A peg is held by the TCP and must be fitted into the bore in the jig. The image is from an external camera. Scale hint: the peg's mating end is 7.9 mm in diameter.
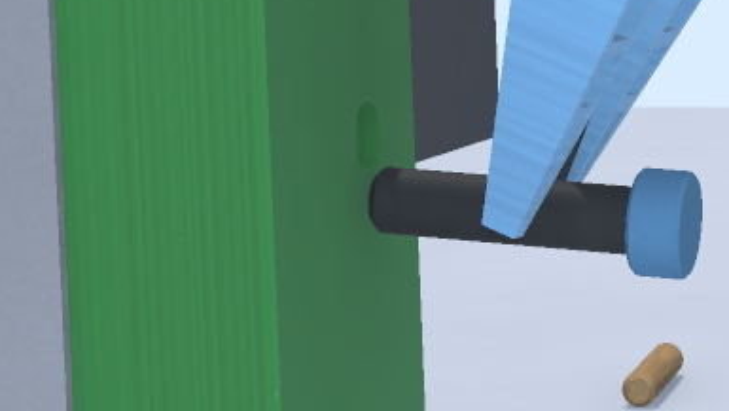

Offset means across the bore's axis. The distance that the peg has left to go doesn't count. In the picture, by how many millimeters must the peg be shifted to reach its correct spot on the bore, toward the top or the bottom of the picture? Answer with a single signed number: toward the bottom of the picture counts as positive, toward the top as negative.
-7 mm
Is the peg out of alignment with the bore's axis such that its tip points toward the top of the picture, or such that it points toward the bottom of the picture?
up
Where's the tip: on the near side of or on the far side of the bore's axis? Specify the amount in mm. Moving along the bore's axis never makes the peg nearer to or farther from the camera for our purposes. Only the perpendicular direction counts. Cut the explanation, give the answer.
far side, 1 mm
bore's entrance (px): (367, 136)
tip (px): (376, 199)
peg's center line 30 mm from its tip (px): (620, 219)
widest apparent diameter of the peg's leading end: 49 px
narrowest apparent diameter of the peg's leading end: 16 px
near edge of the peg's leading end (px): (368, 199)
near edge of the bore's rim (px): (355, 135)
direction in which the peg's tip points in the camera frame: [-0.96, -0.05, 0.27]
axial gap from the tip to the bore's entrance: 1 mm
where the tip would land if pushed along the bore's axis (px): (370, 199)
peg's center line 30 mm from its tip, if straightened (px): (621, 199)
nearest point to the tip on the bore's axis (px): (373, 136)
